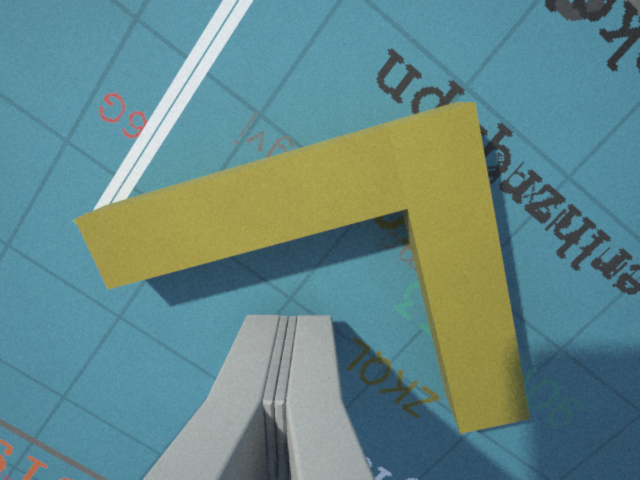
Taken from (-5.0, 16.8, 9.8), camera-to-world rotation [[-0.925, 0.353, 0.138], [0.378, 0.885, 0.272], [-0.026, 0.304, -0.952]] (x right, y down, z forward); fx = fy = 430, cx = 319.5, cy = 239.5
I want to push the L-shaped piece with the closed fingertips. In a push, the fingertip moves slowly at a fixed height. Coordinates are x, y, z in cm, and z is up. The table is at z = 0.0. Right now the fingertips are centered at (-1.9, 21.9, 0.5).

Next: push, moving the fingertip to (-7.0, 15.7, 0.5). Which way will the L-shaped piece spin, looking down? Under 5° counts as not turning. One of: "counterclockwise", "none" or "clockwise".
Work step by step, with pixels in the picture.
The push goes from (290, 351) to (406, 9).
In the picture, it goes mostly up.
The center of mass is at (359, 244).
The push's line passes left of the center of mass.
Pushing up, left of the center of mass, turns it clockwise.
Answer: clockwise
